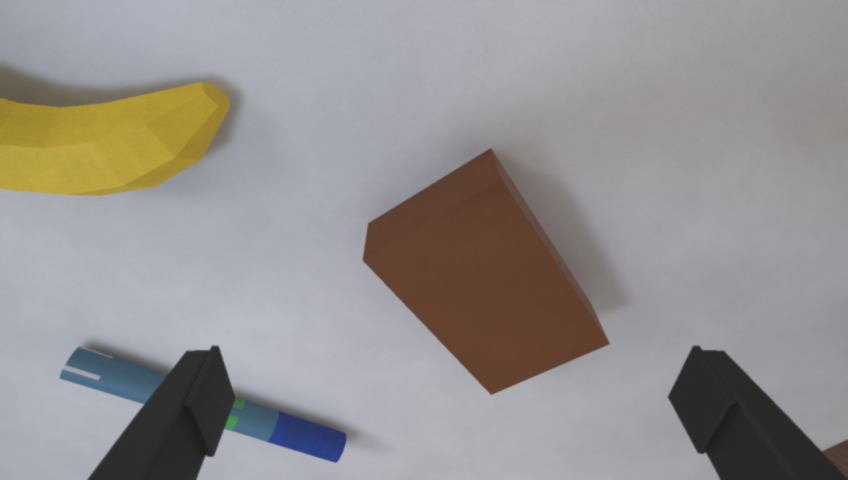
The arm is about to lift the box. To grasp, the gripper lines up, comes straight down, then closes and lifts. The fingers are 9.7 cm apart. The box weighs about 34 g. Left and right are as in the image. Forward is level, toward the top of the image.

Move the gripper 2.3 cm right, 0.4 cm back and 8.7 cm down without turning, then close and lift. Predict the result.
It slips out as the fingers close.
